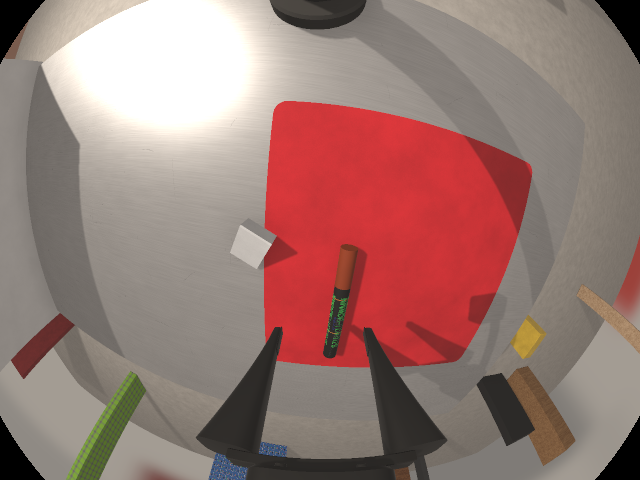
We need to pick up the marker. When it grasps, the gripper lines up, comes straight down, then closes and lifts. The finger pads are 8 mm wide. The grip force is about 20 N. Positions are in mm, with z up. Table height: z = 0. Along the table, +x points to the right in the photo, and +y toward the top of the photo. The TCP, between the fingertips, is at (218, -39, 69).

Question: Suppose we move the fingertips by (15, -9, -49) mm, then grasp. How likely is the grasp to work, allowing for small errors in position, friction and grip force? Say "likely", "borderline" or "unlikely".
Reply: unlikely
